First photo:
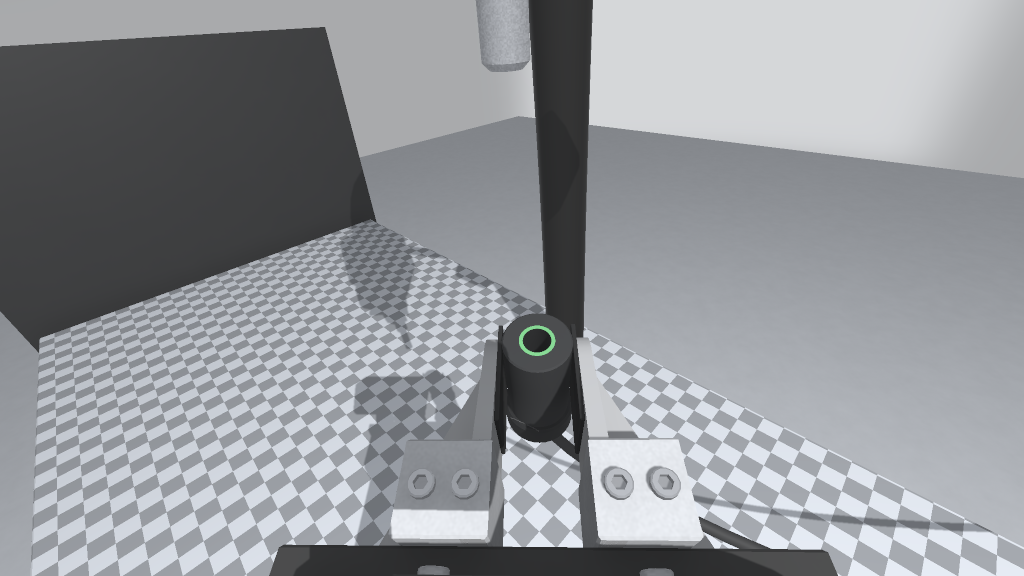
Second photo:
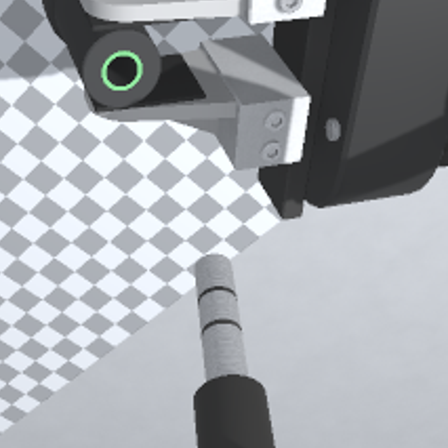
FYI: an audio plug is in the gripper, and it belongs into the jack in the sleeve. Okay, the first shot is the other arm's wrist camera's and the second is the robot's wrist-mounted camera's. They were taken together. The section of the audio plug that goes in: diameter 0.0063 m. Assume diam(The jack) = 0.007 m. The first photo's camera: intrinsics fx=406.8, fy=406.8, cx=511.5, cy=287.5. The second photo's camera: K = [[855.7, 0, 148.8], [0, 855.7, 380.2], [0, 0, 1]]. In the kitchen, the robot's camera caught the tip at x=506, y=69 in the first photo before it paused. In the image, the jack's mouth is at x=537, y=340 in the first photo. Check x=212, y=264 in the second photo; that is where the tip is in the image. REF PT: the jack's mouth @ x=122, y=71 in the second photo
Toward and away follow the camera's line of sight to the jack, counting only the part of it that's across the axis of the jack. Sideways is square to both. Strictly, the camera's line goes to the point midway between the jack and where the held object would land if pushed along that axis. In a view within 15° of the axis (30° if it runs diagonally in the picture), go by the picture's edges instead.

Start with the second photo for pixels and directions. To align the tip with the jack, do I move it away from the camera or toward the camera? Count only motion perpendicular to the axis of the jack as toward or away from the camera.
toward
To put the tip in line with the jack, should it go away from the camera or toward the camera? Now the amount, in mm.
2.8 mm toward
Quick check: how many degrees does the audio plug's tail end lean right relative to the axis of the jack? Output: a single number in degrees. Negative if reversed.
-12.3
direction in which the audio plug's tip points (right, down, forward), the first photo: [0.06, 0.82, 0.57]
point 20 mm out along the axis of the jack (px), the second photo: x=146, y=119
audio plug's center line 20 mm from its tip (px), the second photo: x=223, y=349
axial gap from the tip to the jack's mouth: 62.5 mm
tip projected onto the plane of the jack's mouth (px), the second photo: x=122, y=84
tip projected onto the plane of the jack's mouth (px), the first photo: x=524, y=341
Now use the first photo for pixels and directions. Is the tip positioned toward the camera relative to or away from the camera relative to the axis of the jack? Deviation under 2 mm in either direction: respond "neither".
neither
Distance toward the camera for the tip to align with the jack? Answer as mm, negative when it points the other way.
-0.1
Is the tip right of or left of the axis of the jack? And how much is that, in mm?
3.0 mm left
